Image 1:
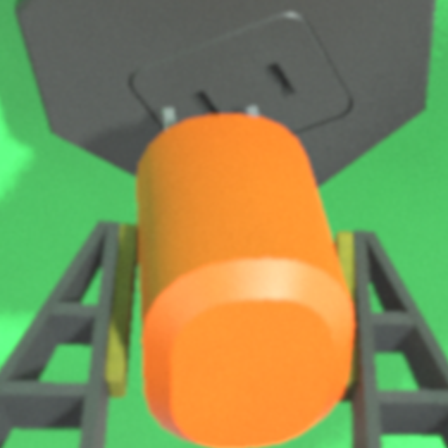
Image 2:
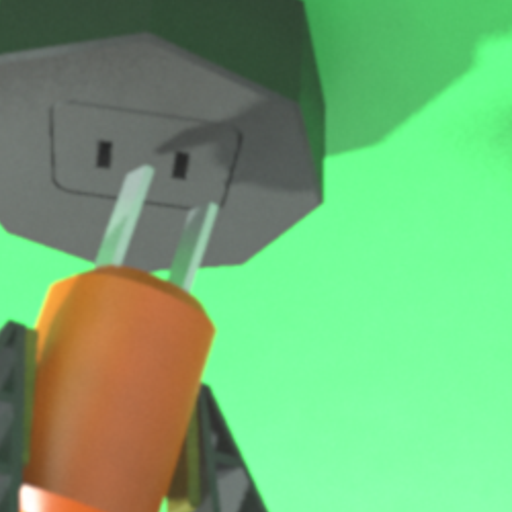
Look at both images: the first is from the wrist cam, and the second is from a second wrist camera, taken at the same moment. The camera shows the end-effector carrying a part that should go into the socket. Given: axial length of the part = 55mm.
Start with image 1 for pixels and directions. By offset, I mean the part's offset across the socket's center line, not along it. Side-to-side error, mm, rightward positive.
-5.2 mm
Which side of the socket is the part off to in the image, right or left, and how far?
Left, 5.2 mm
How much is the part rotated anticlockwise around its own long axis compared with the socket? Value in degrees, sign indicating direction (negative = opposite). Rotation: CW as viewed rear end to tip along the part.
-29
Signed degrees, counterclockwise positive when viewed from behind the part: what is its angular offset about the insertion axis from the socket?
-29
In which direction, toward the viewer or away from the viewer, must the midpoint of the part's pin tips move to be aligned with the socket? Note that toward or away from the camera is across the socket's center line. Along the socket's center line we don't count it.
Toward
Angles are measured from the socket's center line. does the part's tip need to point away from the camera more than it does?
no
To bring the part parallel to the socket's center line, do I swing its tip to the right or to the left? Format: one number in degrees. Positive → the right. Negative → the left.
5
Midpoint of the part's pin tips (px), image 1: (210,124)
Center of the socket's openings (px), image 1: (242,94)
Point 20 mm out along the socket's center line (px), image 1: (246,190)
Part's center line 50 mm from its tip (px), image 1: (246,344)
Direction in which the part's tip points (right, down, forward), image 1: [-0.17, -0.55, 0.82]
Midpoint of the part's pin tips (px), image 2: (173,188)
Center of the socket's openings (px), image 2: (142,160)
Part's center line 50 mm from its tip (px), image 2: (70,488)
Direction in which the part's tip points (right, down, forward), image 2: [0.30, -0.91, 0.29]
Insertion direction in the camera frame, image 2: [0.10, -0.88, 0.47]
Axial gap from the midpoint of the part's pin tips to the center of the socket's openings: 4.4 mm
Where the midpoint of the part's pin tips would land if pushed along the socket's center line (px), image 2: (176,166)
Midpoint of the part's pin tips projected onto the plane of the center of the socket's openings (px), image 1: (210,104)
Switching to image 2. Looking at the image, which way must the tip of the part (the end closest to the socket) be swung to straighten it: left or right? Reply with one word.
left
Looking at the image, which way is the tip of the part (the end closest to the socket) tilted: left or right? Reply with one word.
right
